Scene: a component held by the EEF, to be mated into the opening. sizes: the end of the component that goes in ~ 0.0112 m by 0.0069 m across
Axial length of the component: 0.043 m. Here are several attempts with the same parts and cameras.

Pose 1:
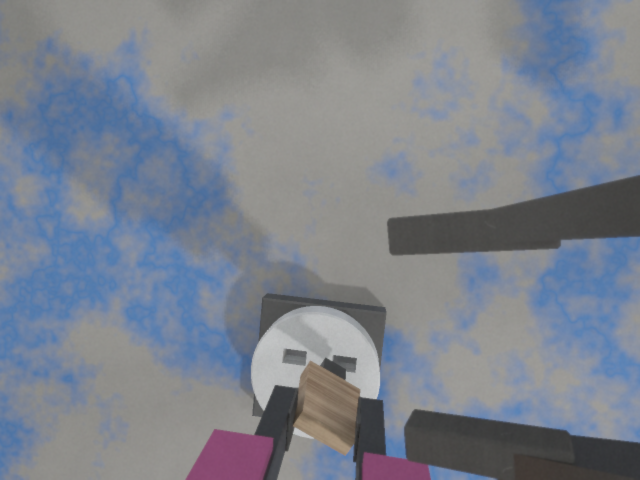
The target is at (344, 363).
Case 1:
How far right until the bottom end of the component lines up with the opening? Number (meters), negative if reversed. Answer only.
0.005
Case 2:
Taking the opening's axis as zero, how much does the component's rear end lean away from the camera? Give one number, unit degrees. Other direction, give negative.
9
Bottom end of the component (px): (332, 368)
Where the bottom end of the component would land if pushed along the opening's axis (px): (333, 362)
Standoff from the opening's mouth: 0.008 m

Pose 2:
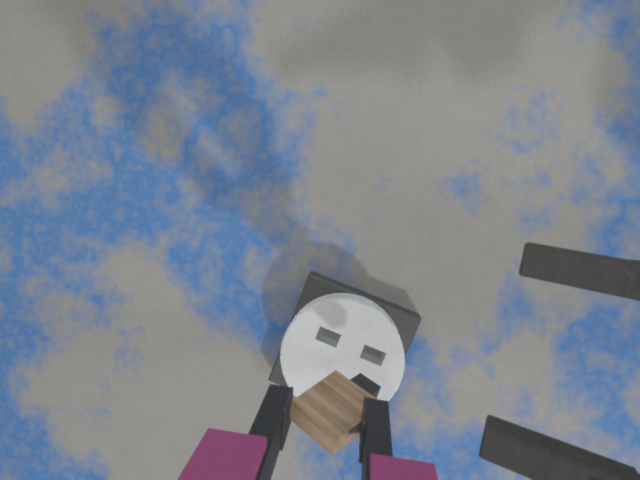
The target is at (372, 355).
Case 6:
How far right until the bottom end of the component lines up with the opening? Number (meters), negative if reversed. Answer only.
0.003
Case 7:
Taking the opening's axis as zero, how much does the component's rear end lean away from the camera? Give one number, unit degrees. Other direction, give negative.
-3
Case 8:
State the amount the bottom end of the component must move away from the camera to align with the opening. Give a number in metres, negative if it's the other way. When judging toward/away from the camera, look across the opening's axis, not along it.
-0.006
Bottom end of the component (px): (368, 385)
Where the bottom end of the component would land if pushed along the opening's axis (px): (368, 366)
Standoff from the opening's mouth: 0.023 m

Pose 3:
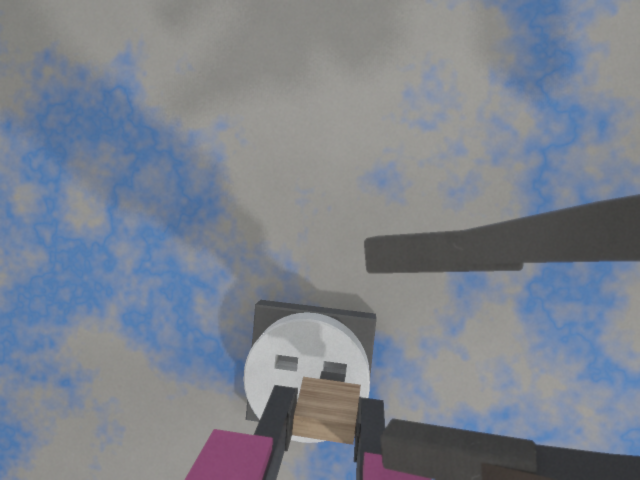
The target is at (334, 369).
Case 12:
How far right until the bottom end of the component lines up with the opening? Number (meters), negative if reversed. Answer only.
0.000
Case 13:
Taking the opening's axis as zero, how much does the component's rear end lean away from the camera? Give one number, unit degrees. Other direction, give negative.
0
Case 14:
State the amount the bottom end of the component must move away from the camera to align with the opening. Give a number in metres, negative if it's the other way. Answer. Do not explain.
0.000
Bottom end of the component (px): (332, 379)
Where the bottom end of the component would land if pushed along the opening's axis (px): (334, 369)
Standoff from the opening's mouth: 0.012 m

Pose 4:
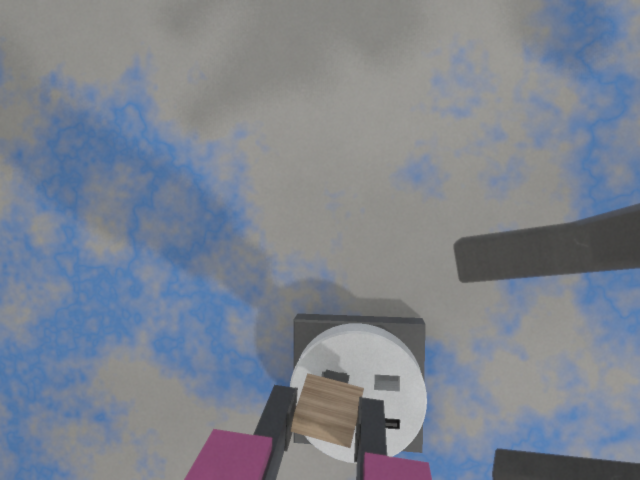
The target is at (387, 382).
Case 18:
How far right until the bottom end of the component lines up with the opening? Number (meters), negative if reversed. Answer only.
0.023
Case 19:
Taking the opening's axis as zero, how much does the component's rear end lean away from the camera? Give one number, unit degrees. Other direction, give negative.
0
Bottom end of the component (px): (336, 378)
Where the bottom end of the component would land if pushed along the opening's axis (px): (336, 378)
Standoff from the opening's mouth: 0.000 m

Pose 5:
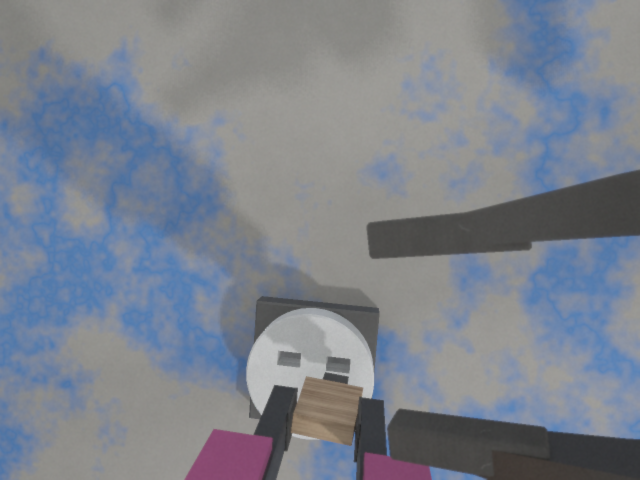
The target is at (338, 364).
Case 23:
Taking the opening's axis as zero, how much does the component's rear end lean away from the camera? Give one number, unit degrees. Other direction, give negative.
-1
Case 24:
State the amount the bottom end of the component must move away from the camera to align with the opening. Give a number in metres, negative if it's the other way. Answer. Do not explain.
-0.004
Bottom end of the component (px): (336, 381)
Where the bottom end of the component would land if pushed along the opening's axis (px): (337, 372)
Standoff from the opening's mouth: 0.010 m
